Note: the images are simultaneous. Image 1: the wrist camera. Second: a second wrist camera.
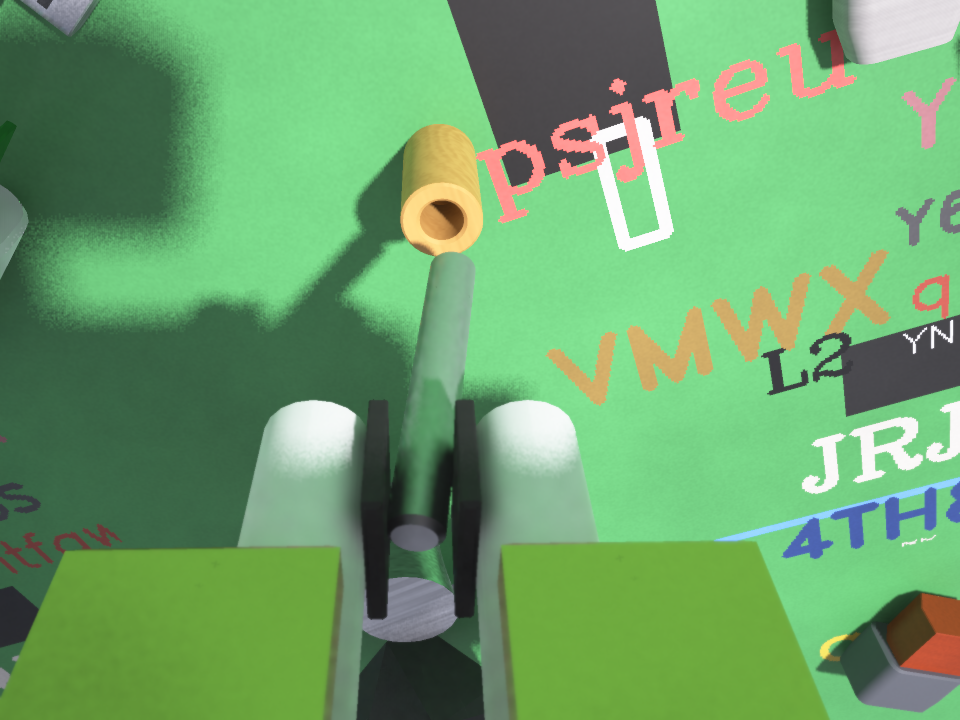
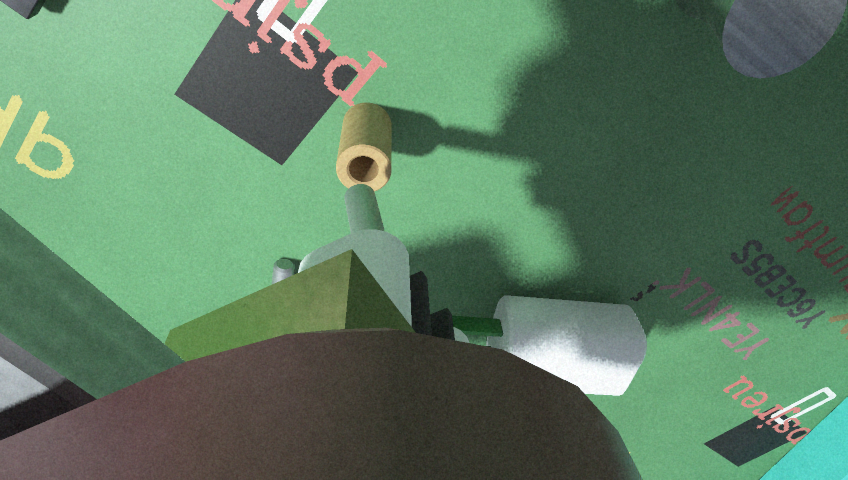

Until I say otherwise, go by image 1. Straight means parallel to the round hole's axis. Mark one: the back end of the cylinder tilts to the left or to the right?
left
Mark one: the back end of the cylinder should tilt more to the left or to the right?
right
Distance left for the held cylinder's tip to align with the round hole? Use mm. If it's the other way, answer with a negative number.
1
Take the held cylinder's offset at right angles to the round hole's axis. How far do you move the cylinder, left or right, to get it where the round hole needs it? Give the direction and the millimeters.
1 mm left
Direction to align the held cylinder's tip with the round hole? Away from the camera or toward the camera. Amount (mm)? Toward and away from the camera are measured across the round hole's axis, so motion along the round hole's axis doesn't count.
0 mm
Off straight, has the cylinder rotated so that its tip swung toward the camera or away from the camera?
Toward the camera
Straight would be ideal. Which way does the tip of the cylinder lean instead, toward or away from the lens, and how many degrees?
Toward the lens, 7°
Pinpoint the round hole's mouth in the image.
(442, 222)
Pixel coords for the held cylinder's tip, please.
(453, 266)
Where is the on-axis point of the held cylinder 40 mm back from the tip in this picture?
(418, 507)
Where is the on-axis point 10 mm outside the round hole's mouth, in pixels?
(443, 256)
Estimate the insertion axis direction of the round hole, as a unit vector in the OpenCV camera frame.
[-0.05, -0.61, 0.79]
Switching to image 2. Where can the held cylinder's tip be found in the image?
(359, 194)
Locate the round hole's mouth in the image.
(363, 170)
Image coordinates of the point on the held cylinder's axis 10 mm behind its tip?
(366, 224)
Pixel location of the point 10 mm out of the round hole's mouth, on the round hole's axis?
(361, 194)
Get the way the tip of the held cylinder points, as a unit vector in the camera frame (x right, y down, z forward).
[-0.22, -0.63, 0.75]
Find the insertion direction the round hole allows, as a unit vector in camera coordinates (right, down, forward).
[-0.05, -0.61, 0.79]
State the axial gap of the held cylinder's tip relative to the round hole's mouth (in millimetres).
12 mm
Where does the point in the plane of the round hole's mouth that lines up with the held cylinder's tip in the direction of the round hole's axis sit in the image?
(361, 165)
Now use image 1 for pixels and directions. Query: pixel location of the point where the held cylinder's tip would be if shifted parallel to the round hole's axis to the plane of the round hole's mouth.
(450, 224)
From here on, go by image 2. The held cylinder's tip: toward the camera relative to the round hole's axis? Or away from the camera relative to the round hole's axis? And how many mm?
Toward, 1 mm
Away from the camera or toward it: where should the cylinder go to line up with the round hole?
Away from it
